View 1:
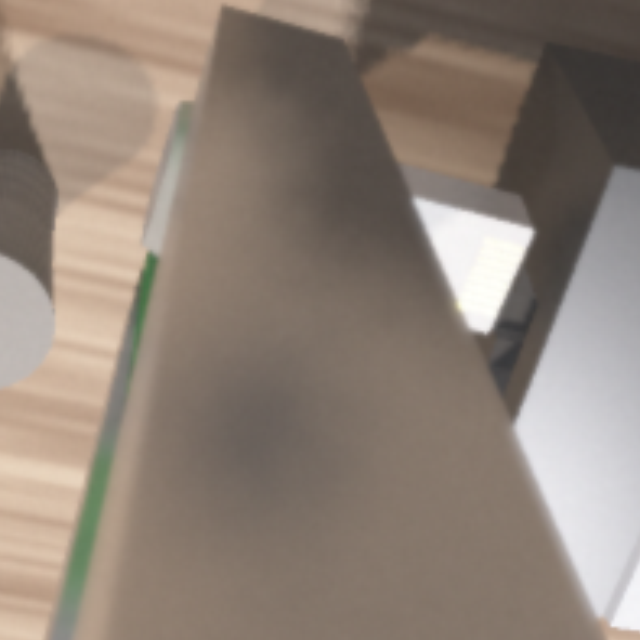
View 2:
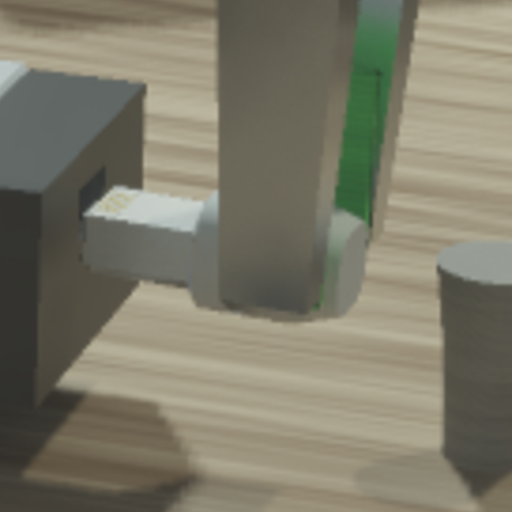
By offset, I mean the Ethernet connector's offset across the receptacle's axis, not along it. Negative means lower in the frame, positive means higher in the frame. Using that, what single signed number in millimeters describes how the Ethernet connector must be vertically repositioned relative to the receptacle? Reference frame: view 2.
+2.6 mm
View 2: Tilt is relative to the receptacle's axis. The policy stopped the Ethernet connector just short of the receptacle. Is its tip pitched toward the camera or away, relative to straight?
Its tip is pitched away from the camera.
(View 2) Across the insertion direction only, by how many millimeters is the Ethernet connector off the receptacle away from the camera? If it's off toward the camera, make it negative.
-7.1 mm
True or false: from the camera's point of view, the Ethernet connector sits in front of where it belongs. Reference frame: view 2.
True
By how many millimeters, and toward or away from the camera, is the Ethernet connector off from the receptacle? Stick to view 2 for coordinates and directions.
7.1 mm toward the camera.
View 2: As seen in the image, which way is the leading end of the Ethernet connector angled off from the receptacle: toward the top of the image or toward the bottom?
top
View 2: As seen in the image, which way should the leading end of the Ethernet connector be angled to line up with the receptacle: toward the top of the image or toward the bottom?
bottom
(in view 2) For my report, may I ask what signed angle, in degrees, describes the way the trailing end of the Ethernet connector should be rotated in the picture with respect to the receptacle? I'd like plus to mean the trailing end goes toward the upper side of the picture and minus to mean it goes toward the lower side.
+2.5°
